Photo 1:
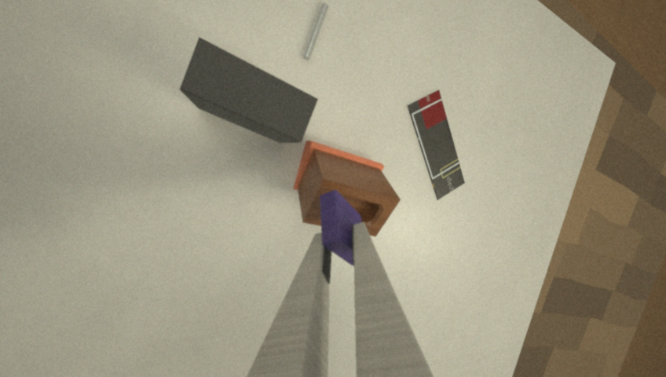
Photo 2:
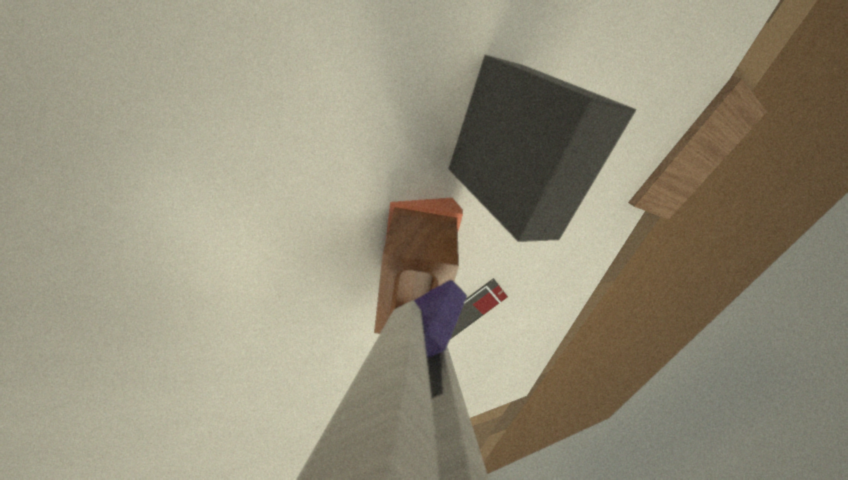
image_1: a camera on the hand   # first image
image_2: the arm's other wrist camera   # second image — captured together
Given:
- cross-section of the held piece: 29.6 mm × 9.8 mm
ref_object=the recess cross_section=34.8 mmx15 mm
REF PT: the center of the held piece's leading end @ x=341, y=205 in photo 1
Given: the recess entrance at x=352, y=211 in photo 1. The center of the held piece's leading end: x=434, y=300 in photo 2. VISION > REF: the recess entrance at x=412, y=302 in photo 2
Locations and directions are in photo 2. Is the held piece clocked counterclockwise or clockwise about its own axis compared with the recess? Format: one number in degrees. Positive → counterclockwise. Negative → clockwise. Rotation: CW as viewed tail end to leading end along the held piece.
-34

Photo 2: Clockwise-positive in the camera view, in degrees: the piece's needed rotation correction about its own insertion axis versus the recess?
-34°

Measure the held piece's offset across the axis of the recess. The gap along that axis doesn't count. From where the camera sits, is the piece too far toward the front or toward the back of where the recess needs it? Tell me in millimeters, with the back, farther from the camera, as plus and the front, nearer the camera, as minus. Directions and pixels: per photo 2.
-12.9 mm

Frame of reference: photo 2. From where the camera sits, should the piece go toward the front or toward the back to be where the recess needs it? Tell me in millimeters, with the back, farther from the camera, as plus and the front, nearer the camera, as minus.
+12.9 mm

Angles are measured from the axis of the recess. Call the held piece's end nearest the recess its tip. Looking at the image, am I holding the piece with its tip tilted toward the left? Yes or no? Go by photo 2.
No

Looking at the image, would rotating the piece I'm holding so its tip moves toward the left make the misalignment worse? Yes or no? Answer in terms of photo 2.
No

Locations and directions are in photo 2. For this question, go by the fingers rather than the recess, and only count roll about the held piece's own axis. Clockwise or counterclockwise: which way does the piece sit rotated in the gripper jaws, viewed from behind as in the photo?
Counterclockwise

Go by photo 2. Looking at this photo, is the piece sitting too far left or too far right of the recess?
It's sitting too far right.
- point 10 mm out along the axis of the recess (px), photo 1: x=357, y=222
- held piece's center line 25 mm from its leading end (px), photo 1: x=345, y=249
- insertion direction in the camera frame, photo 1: [-0.19, -0.56, 0.80]
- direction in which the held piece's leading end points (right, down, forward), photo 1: [-0.07, -0.78, 0.63]
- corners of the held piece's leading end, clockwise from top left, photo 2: x=406, y=305, x=451, y=279, x=466, y=294, x=419, y=318
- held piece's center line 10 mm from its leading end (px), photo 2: x=426, y=317
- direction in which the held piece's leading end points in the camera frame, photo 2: [0.35, -0.52, 0.78]
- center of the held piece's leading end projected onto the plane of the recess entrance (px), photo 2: x=435, y=283
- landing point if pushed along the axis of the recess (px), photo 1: x=337, y=195

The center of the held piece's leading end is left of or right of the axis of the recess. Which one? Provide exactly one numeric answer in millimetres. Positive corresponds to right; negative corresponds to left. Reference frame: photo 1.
-4.9

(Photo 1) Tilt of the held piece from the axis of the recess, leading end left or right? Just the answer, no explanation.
right

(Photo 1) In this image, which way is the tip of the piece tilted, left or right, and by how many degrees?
Right, 11 degrees
